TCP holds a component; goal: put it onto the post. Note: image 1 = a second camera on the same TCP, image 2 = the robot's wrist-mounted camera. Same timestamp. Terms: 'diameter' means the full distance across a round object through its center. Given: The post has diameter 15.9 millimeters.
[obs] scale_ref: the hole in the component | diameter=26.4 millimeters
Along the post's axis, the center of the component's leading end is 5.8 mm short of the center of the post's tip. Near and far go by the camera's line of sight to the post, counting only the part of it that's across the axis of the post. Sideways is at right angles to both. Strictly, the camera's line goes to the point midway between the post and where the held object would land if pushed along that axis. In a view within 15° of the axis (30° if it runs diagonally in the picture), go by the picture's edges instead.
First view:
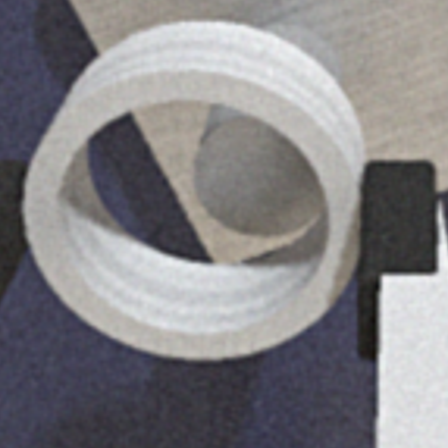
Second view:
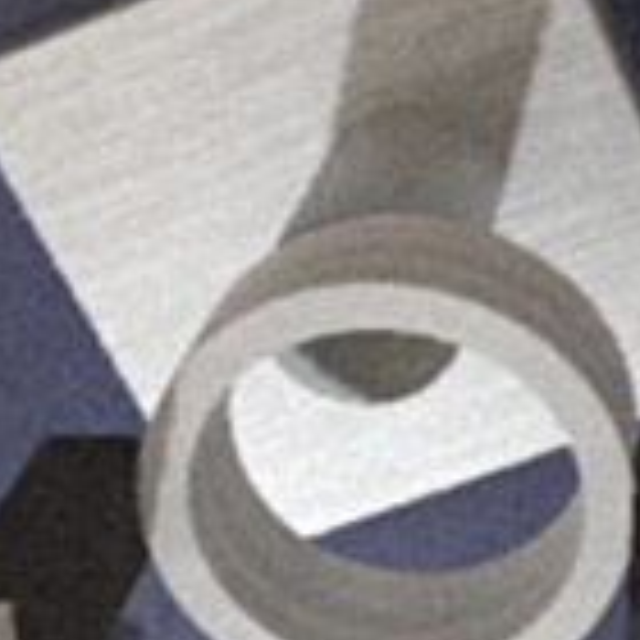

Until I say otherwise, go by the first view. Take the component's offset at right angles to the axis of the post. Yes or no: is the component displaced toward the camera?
Yes

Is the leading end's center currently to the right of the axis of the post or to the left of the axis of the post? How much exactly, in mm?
Left, 5.8 mm

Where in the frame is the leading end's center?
(211, 160)

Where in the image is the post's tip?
(262, 177)

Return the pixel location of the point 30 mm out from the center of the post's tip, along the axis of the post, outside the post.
(223, 364)

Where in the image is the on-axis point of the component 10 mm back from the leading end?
(195, 215)

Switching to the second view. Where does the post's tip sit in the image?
(360, 312)

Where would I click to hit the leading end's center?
(413, 420)

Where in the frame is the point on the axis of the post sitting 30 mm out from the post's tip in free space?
(262, 553)

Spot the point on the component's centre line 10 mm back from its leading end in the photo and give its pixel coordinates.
(389, 498)

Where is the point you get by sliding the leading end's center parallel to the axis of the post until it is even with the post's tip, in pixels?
(425, 380)

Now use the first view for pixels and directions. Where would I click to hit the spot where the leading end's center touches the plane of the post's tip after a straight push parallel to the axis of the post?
(219, 133)
